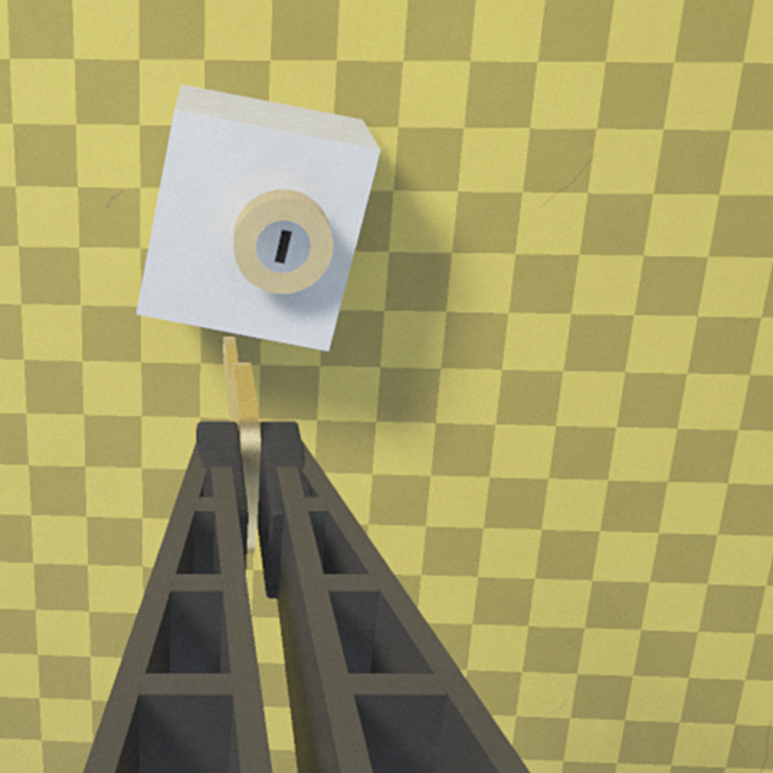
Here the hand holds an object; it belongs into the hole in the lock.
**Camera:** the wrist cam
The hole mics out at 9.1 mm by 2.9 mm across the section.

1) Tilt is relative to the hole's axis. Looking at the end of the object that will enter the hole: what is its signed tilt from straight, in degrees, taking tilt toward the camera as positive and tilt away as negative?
7°
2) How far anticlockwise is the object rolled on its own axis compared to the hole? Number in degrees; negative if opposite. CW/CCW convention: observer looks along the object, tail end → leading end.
10
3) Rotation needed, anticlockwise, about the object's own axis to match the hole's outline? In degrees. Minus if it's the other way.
-10
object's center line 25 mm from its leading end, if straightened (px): (228, 389)
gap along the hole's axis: 67.7 mm
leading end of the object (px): (228, 342)
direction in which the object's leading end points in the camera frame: [0.00, -0.47, 0.88]
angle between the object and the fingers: 0°
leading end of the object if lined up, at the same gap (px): (297, 337)
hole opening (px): (283, 246)
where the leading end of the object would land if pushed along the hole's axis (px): (228, 250)
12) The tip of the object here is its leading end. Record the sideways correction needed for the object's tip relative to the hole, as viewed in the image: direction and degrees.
Right, 3°
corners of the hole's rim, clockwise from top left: (281, 229), (292, 231), (284, 264), (274, 262)
